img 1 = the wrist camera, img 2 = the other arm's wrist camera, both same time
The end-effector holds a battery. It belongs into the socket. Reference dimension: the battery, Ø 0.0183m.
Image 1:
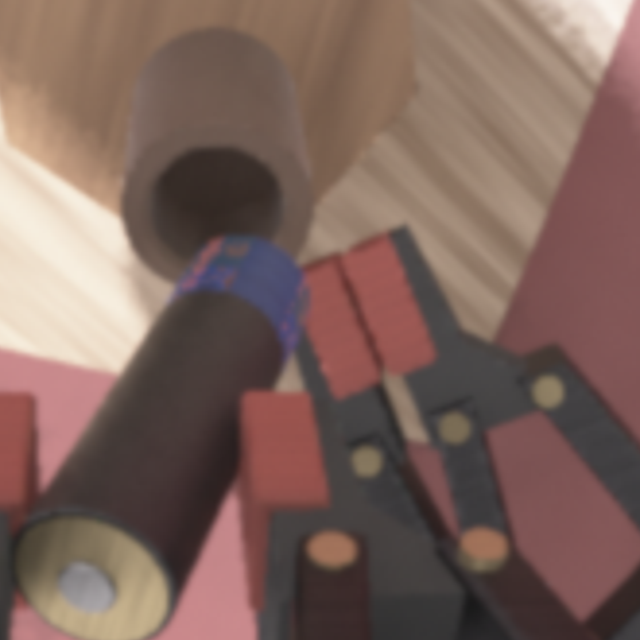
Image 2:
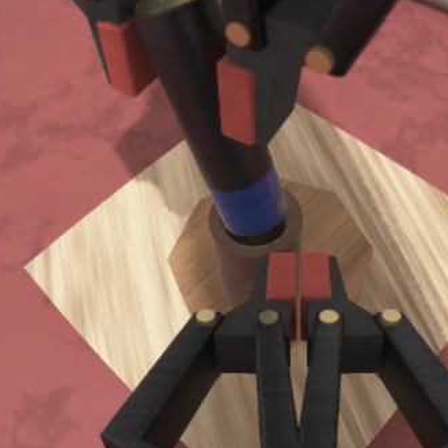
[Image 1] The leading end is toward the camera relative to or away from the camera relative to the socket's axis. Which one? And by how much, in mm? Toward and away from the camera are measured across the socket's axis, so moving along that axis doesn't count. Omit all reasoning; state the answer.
Away, 6.6 mm
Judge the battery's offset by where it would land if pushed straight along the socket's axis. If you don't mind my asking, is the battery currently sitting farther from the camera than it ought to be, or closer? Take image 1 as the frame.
farther
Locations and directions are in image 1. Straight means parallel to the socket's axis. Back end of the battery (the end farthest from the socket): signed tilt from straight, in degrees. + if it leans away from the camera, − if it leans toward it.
-3°
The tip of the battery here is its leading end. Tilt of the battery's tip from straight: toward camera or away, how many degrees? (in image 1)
Away, 3°
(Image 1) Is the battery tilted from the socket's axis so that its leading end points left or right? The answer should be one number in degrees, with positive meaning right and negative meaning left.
+16
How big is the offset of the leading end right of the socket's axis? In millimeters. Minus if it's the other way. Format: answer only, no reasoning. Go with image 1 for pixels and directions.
+4.0
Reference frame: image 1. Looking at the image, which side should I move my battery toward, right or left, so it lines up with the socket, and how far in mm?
Left, 4.0 mm
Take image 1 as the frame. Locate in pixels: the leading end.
(247, 293)
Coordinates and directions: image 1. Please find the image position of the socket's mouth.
(217, 211)
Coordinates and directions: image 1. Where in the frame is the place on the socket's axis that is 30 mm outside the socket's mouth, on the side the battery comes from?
(218, 317)
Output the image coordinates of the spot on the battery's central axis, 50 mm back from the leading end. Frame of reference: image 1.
(136, 498)
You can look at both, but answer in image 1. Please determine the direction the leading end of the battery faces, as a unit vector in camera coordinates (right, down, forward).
[0.31, -0.44, 0.84]
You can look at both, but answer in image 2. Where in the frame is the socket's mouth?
(255, 216)
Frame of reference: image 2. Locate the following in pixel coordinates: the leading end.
(255, 212)
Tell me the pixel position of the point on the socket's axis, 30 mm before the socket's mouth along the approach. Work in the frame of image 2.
(249, 149)
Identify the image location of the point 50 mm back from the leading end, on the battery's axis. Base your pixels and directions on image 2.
(194, 55)
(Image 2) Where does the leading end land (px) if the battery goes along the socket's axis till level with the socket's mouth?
(257, 237)
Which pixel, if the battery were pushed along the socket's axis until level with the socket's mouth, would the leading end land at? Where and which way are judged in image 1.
(245, 250)
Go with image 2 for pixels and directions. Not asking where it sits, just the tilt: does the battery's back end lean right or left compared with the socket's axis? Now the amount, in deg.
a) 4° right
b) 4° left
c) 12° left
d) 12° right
c
